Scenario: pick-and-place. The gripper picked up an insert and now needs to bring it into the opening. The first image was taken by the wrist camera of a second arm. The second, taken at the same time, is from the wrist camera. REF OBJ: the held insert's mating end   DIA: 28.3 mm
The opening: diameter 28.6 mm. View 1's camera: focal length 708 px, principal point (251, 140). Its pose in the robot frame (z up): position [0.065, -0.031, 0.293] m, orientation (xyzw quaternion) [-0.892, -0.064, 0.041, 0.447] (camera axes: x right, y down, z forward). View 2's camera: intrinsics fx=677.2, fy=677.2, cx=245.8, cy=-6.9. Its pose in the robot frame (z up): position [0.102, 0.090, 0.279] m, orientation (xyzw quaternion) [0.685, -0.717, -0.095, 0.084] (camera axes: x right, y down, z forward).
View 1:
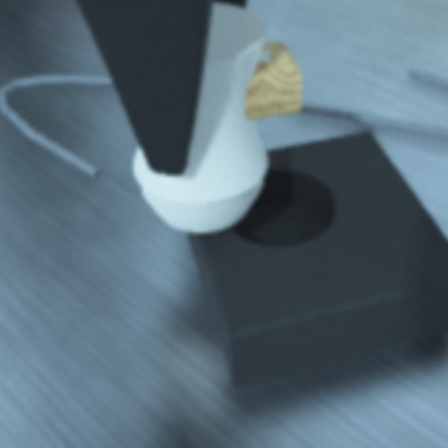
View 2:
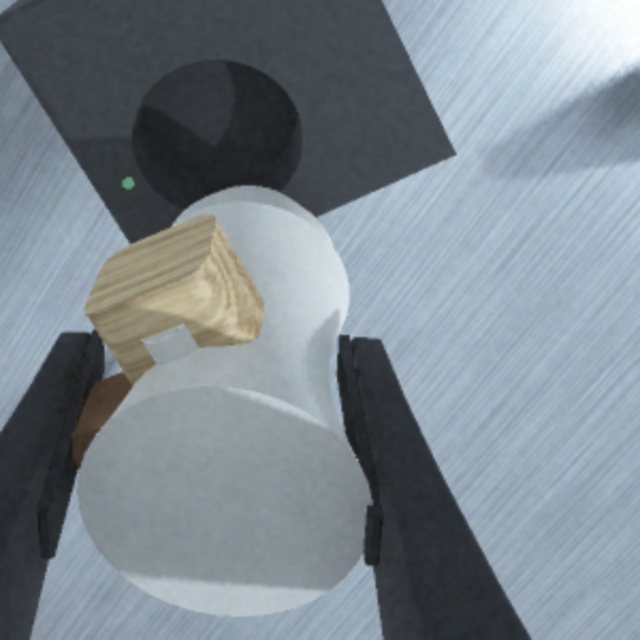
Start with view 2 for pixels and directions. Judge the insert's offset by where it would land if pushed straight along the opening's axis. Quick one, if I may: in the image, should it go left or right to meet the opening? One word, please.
left

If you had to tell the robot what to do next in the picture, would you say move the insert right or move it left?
I'd say move it left.

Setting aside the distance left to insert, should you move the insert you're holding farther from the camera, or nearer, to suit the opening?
Nearer

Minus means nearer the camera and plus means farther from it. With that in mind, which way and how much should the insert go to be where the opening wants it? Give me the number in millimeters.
-17 mm

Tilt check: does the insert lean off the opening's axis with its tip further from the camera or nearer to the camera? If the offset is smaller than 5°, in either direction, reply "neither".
neither

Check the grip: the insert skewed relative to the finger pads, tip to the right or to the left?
Right
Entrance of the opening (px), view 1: (278, 205)
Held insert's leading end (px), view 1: (203, 202)
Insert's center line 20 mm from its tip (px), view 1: (199, 132)
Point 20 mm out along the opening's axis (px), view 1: (279, 140)
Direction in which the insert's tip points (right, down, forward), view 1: [0.01, 0.84, 0.55]
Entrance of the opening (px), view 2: (217, 140)
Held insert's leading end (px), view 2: (251, 243)
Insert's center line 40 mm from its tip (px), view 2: (227, 463)
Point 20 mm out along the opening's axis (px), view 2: (210, 207)
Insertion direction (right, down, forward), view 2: [0.01, -0.25, 0.97]
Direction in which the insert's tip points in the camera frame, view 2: [0.07, -0.26, 0.96]
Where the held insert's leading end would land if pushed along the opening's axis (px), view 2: (251, 232)
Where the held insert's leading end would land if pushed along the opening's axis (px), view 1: (204, 212)

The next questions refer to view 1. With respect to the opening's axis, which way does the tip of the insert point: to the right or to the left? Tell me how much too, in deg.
0°
